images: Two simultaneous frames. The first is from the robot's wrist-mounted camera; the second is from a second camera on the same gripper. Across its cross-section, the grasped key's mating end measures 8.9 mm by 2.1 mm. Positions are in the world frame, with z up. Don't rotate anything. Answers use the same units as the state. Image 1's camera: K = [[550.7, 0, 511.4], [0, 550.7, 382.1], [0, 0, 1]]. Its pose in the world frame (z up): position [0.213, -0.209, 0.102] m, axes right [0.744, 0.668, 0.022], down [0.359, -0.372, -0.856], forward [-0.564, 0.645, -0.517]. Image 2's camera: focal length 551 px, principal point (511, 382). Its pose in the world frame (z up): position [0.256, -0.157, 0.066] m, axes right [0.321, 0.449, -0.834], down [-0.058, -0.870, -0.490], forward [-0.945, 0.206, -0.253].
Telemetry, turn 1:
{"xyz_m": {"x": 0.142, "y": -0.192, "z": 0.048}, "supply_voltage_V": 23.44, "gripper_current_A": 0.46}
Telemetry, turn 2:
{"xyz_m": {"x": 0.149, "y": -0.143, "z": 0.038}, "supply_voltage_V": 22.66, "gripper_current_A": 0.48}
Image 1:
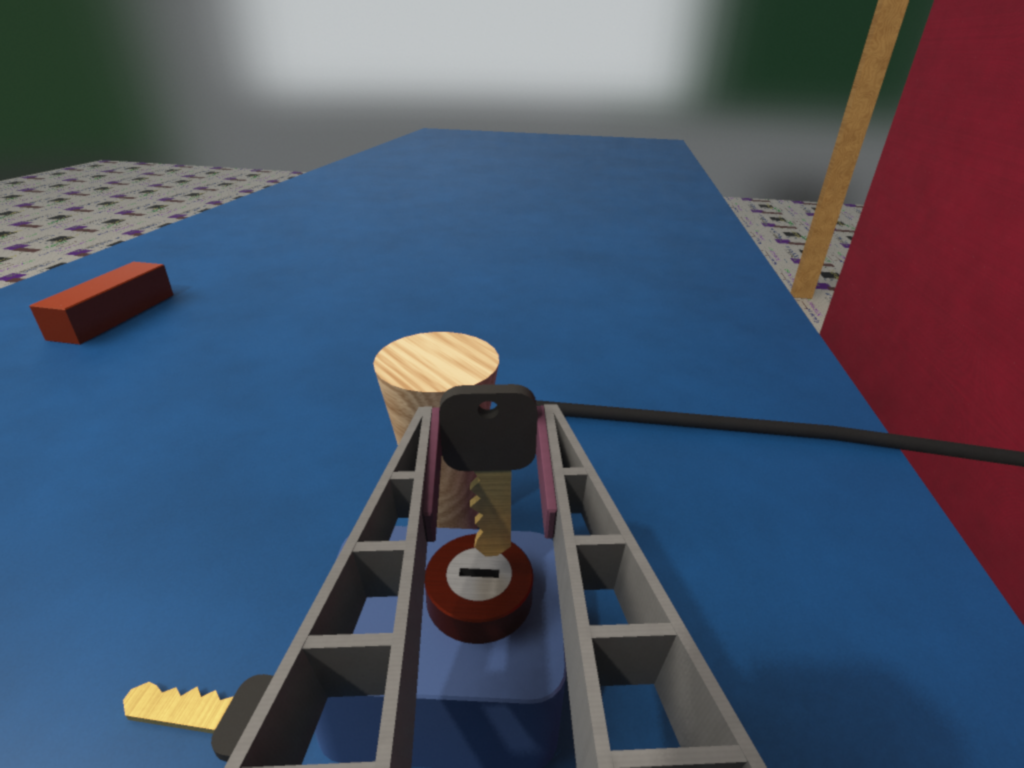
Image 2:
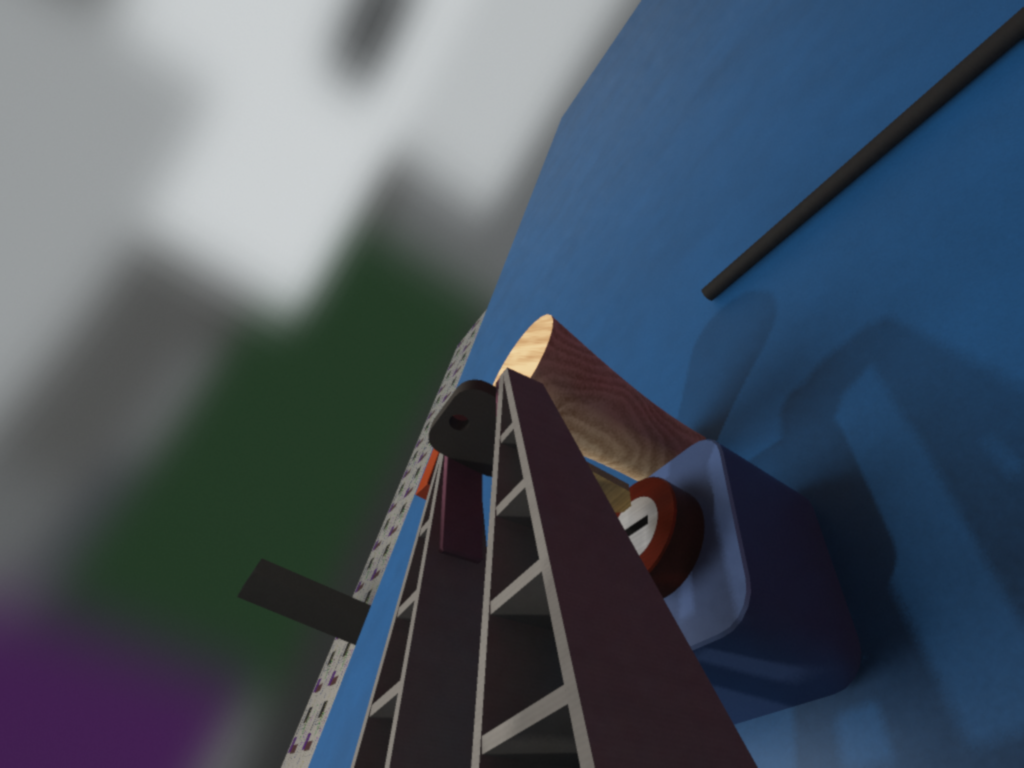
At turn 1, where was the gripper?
{"x": 0.142, "y": -0.192, "z": 0.048}
